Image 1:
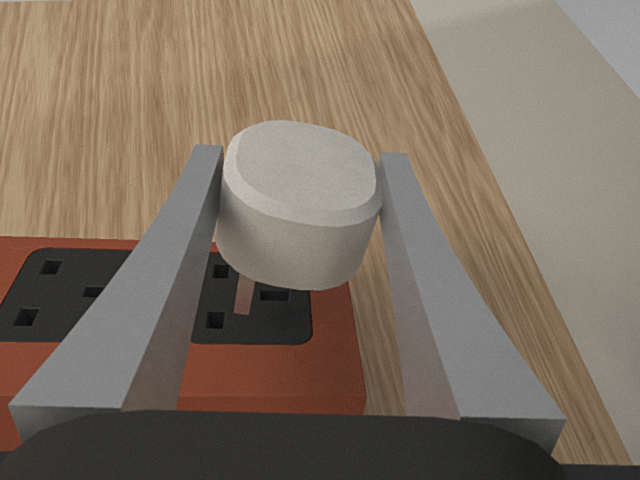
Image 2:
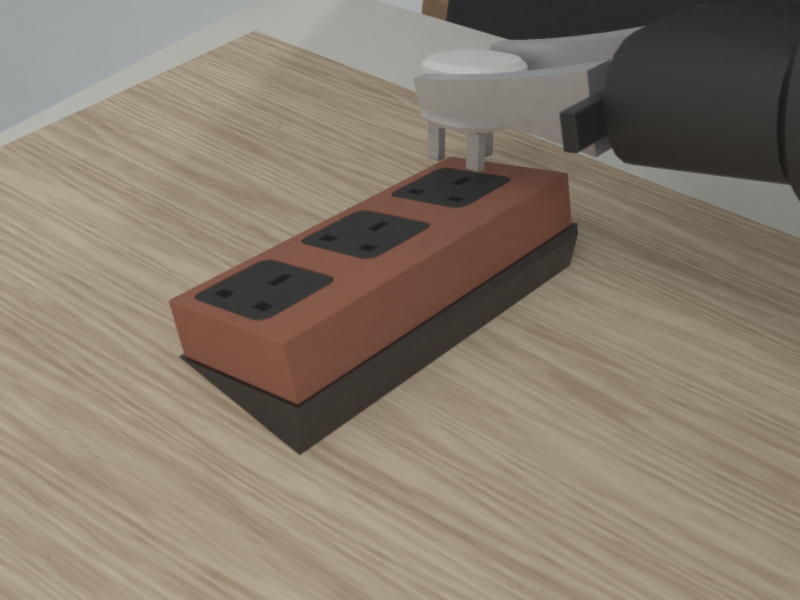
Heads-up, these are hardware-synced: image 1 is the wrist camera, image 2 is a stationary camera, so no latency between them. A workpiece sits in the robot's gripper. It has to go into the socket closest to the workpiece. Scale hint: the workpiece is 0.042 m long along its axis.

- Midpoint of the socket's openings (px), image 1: (250, 294)
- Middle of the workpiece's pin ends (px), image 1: (279, 282)
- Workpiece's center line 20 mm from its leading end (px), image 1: (291, 230)
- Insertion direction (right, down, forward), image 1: [-0.08, 0.81, 0.58]
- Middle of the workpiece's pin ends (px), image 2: (470, 159)
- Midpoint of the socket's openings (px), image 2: (450, 186)
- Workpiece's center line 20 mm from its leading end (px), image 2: (472, 112)
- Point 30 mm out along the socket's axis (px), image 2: (441, 117)
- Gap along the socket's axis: 10 mm
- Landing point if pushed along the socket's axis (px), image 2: (473, 181)
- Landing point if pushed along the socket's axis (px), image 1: (277, 307)
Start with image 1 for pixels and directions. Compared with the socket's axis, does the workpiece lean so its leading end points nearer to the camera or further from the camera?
Further
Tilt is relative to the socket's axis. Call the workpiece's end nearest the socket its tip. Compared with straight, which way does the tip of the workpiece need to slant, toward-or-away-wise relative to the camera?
Toward the camera
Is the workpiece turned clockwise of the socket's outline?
Yes.
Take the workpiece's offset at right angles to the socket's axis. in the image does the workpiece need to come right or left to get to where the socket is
left
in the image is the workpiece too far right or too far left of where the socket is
too far right
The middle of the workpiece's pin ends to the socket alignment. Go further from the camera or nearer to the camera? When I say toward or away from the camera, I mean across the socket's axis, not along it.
Further
